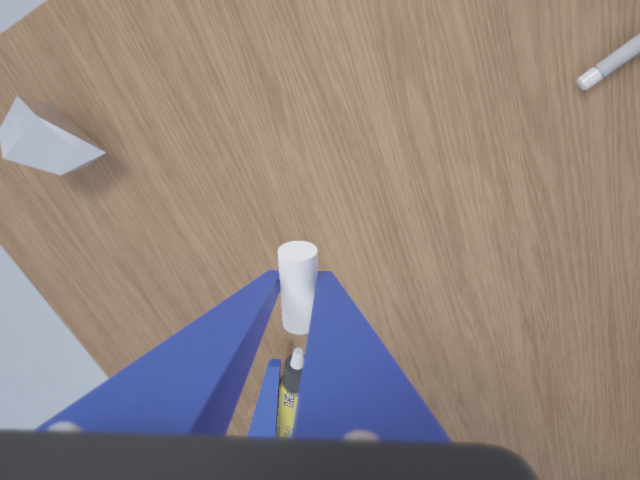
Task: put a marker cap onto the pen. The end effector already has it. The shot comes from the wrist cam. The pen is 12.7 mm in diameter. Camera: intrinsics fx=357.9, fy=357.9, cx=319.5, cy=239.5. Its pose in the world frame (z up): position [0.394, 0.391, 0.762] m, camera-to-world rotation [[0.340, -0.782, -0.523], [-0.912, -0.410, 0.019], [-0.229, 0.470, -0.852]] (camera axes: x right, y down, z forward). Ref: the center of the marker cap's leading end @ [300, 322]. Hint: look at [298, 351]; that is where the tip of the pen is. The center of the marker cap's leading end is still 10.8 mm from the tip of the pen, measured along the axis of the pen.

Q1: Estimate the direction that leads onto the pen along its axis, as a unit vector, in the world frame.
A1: [-0.97, -0.25, -0.05]

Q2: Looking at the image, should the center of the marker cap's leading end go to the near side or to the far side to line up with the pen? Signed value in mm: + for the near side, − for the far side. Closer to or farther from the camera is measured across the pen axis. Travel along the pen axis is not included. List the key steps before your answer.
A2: Leading end at [300, 322], pen at [298, 351]
Gap along the axis ≈ 10.8 mm
Pushed straight on, it lands at [299, 339]
Its miss has a component of 12.0 px to the far side
Scale that way ≈ 1.74 px/mm
Offset = 12.0 / 1.74 = 6.9 mm
Final answer: 6.9

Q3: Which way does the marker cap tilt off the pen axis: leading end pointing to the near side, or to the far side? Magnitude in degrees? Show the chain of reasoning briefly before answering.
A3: If it were straight, the marker cap would be seen about 44° from end-on
It's seen about 48° from end-on
Its tail end leans 48 - 44 = 4° to the far side, so its leading end points to the near side
Final answer: 4° to the near side

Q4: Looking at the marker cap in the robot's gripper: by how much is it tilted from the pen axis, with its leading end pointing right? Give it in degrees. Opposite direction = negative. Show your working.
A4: Leading end at [300, 322]
30 mm back along its center line: [298, 266]
If it were straight, that would be at [304, 269]
The difference has a component of 6.9 px left
At about 2.48 px/mm, that's 6.9 / 2.48 = 2.8 mm
Its tail end leans asin(2.8 / 30) = 5° that way, so its leading end points right
Final answer: 5

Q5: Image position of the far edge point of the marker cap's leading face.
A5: [301, 310]

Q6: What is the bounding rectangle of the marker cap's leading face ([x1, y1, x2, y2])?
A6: [283, 311, 317, 334]

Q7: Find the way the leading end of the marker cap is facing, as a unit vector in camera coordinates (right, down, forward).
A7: [0.01, 0.87, 0.49]

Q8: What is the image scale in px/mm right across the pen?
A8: 2.2
